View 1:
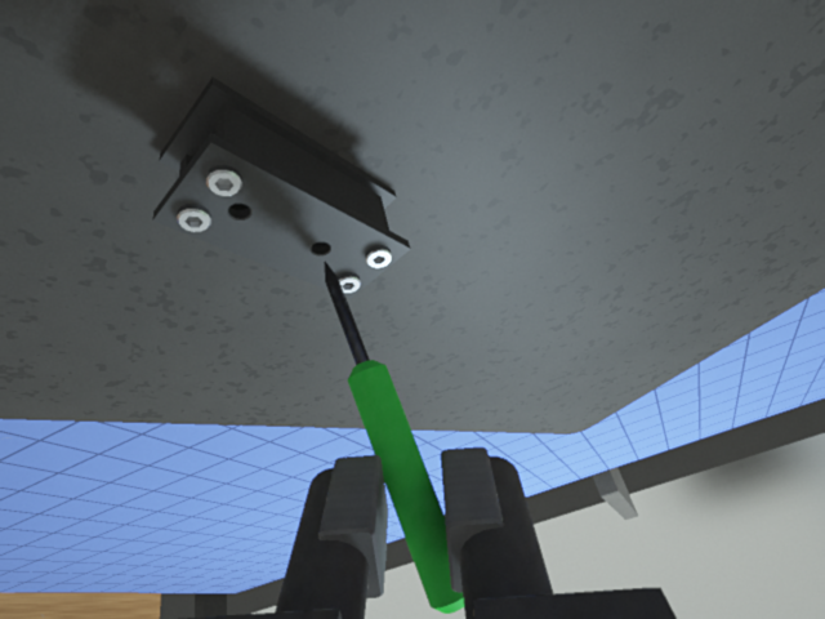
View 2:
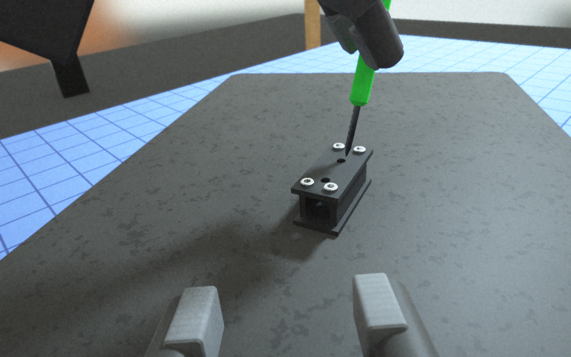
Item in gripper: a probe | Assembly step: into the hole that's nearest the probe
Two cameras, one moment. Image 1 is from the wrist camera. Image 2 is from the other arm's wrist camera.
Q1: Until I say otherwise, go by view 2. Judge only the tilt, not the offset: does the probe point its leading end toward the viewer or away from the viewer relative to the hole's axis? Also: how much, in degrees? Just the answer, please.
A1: 18 deg toward

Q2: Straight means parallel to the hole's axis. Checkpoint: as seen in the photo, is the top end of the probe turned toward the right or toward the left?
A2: right

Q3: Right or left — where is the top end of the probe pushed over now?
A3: It is pushed over to the right.

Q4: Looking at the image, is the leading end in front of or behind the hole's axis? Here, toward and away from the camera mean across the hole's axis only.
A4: behind

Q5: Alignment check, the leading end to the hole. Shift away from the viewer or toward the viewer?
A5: toward

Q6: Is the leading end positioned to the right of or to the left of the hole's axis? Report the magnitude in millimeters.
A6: 3 mm right

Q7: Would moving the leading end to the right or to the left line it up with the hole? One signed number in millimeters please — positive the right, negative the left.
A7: -3
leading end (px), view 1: (324, 261)
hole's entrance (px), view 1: (320, 249)
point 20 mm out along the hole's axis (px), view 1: (331, 322)
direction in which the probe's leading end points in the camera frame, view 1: [-0.37, -0.90, 0.25]
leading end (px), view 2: (346, 156)
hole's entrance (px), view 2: (340, 160)
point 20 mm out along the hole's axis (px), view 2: (341, 122)
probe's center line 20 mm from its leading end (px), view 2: (355, 116)
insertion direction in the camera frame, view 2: [0.07, 0.86, 0.51]
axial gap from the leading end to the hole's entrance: 1 mm
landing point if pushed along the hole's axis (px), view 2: (346, 159)
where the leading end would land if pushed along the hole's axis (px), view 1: (324, 257)
